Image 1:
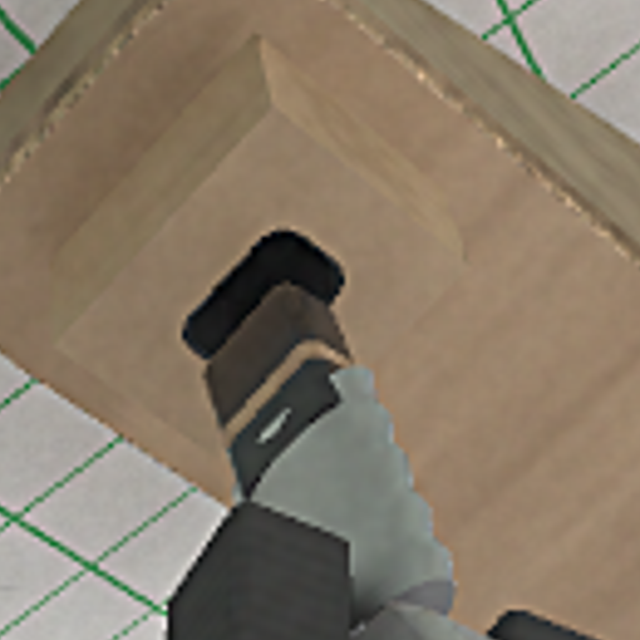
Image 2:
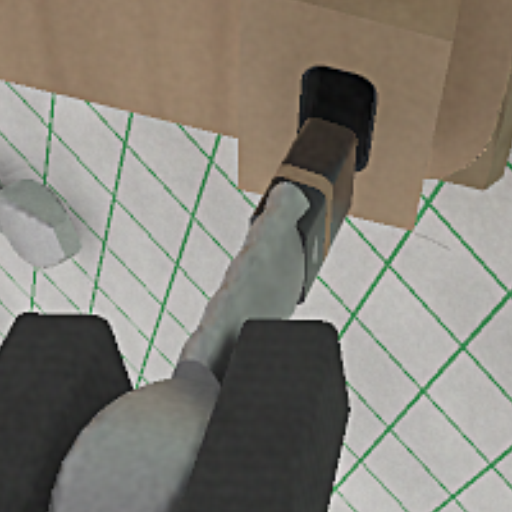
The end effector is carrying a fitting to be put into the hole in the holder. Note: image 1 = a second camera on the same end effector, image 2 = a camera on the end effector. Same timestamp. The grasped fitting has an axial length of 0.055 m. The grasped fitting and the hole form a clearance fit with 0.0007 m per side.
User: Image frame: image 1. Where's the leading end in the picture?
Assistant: [266, 342]
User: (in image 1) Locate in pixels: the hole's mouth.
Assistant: [263, 306]
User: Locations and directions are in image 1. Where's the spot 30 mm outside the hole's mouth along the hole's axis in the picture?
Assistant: [308, 531]
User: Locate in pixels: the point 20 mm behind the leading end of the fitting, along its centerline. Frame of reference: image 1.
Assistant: [331, 515]
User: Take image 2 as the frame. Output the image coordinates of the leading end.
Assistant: [330, 162]
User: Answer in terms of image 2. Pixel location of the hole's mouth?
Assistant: [336, 121]
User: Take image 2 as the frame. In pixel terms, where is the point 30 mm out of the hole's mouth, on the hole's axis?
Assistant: [276, 342]
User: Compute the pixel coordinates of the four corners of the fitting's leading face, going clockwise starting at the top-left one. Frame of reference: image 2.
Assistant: [306, 114], [357, 131], [351, 207], [304, 192]
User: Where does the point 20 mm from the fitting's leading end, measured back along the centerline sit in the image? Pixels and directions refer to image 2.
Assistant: [256, 301]
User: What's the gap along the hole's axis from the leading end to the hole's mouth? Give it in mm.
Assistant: 6 mm
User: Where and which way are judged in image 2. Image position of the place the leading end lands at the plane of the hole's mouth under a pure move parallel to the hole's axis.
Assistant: [340, 123]
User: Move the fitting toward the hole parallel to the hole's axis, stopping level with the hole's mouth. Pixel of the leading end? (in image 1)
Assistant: [258, 302]
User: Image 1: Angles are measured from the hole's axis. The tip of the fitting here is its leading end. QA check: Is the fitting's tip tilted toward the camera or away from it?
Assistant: The tip is tilted 7° toward the camera.
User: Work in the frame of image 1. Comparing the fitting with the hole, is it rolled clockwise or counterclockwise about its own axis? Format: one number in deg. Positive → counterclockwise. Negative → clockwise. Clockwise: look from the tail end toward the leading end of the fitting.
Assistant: +3
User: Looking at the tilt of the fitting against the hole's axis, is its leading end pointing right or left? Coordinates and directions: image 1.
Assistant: left
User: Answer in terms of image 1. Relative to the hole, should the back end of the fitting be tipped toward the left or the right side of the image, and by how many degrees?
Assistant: Toward the left side, 6 degrees
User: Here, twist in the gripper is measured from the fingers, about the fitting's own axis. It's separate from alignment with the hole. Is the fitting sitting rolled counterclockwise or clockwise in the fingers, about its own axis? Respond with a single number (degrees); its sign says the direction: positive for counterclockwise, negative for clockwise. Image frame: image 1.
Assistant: -12
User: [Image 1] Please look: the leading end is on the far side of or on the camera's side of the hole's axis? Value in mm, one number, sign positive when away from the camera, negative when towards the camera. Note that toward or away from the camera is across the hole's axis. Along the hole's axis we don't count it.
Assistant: 0
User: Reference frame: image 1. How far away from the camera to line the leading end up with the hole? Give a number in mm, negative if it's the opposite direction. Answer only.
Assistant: 0
